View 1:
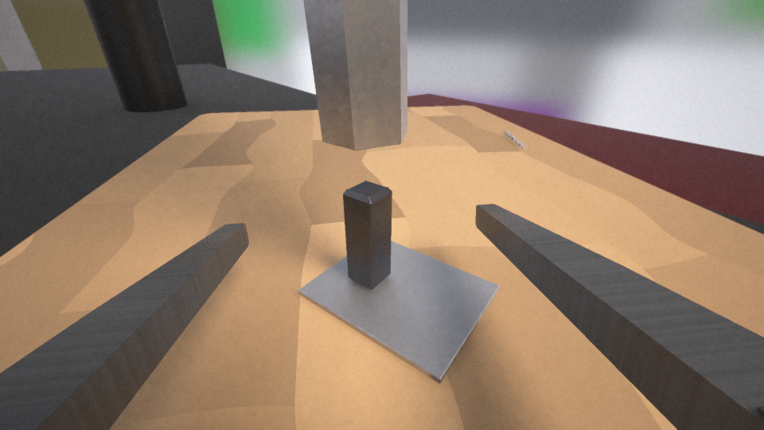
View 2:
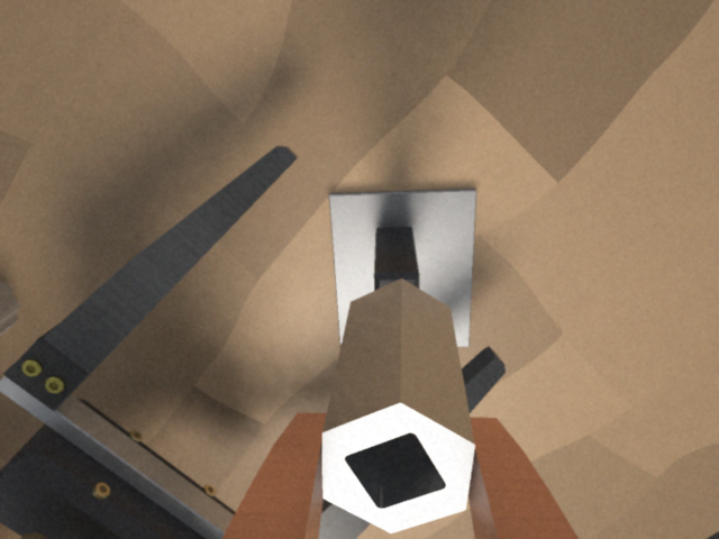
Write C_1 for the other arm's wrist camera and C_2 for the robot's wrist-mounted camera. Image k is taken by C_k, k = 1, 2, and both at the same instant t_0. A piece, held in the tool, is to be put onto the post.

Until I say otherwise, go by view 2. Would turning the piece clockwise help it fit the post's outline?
Yes.
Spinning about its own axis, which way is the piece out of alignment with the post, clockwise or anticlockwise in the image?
It's out anticlockwise.
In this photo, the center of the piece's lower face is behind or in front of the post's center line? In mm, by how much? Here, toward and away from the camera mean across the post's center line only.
0 mm
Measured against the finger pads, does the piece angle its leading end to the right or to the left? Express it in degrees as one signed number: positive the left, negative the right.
-2
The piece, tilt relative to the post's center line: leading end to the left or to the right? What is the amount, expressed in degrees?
2° right
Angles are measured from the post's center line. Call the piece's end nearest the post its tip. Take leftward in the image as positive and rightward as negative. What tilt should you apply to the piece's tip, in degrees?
2°
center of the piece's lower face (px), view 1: [366, 136]
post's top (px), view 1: [367, 188]
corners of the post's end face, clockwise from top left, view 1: [345, 189], [365, 179], [389, 187], [369, 197]
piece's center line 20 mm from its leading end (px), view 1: [362, 67]
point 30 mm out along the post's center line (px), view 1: [365, 96]
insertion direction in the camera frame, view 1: [-0.01, 0.87, 0.49]
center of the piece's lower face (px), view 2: [398, 329]
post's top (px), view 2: [397, 295]
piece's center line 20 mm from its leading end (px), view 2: [397, 376]
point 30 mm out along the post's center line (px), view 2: [400, 356]
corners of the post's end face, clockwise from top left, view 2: [377, 278], [416, 277], [416, 311], [378, 312]
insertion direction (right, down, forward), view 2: [0.04, -0.42, 0.91]
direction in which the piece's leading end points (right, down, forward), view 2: [0.08, -0.40, 0.91]
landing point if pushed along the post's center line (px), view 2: [396, 295]
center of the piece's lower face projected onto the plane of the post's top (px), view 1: [367, 188]
